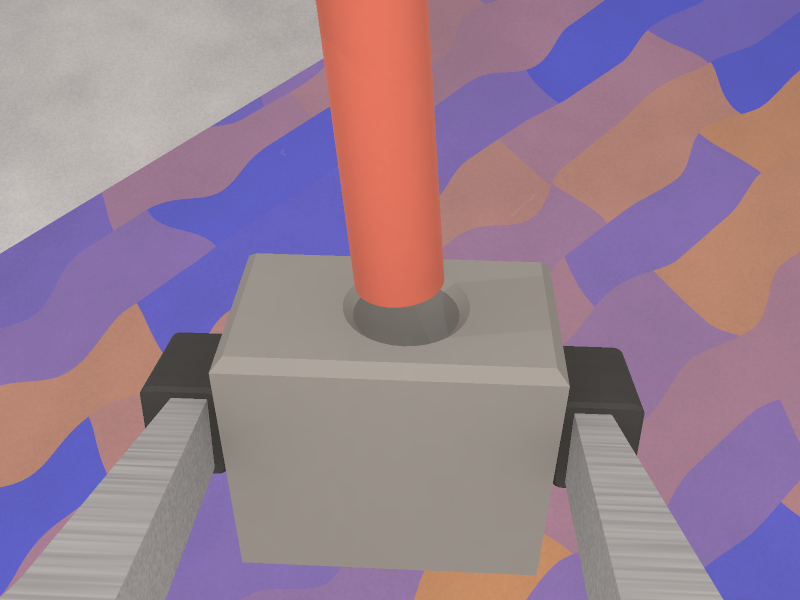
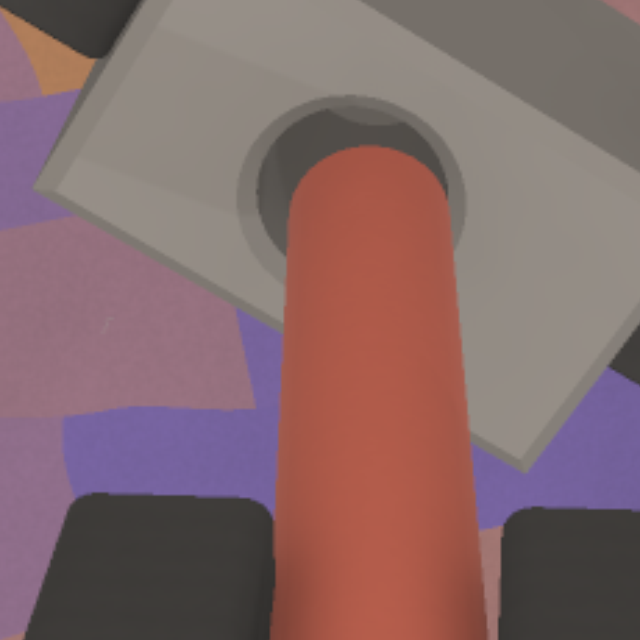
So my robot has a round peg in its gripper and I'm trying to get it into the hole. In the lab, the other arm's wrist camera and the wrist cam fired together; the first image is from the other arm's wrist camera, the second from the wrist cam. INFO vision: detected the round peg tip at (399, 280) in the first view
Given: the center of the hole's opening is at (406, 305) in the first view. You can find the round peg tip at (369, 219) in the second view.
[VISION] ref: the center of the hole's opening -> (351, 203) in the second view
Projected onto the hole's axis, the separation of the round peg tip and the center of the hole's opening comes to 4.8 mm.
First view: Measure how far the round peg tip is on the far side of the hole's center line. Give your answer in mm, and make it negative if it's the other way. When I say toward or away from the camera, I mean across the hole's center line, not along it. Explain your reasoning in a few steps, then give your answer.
The first view: tip at (399, 280), hole at (406, 305)
The second view: tip at (369, 219), hole at (351, 203)
Let g be the gap along the axis, d the offset away from the first view's camera, and s the offset to the right in the first view
s ≈ -0.9 mm
In the first view it looks 2.9 mm out along the axis: 0.79 g + 0.61 d = 2.9
In the second view it looks 0.8 mm out along the axis: 0.39 g + 0.86 d - 0.32 s = 0.8
Solving: g = 4.9 mm, d = -1.6 mm
=> -1.6

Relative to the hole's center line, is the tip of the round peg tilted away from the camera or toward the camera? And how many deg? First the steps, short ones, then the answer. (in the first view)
Tip at (399, 280)
30 mm back along its center line: (374, 26)
If it were straight, that would be at (401, 27)
The difference has a component of 1.8 px away from the camera
At about 3.54 px/mm, that's 1.8 / 3.54 = 0.5 mm
Its rear end leans asin(0.5 / 30) = 1° that way, so its tip points toward the camera
=> toward, 1°

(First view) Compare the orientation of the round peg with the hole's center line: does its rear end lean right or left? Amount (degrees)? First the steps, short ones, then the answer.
Tip at (399, 280)
30 mm back along its center line: (374, 26)
If it were straight, that would be at (401, 27)
The difference has a component of 26.6 px left
At about 10.36 px/mm, that's 26.6 / 10.36 = 2.6 mm
Its rear end leans asin(2.6 / 30) = 5° that way, so its tip points right
=> left, 5°

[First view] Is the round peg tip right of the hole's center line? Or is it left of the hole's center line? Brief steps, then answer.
Tip at (399, 280), hole at (406, 305)
Gap along the axis ≈ 4.8 mm
Pushed straight in, it lands at (399, 312)
Its miss has a component of 7.1 px left
Scale that way ≈ 8.18 px/mm
Offset = 7.1 / 8.18 = 0.9 mm
=> left

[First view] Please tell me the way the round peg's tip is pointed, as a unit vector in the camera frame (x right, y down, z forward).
[0.08, 0.81, 0.59]

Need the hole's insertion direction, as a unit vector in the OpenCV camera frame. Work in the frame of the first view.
[-0.01, 0.80, 0.60]

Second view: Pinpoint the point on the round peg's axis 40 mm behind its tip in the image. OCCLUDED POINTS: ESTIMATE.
(377, 570)

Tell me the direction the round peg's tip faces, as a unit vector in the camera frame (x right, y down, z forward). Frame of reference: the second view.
[-0.03, -0.48, 0.88]

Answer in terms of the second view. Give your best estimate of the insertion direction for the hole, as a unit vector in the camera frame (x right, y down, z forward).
[0.04, -0.43, 0.90]

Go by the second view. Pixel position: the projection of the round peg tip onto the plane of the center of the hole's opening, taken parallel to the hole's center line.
(373, 191)

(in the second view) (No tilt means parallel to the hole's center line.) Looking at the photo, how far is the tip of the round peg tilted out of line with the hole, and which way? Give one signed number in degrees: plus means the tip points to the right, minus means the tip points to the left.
-4°

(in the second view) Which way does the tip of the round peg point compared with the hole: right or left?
Left
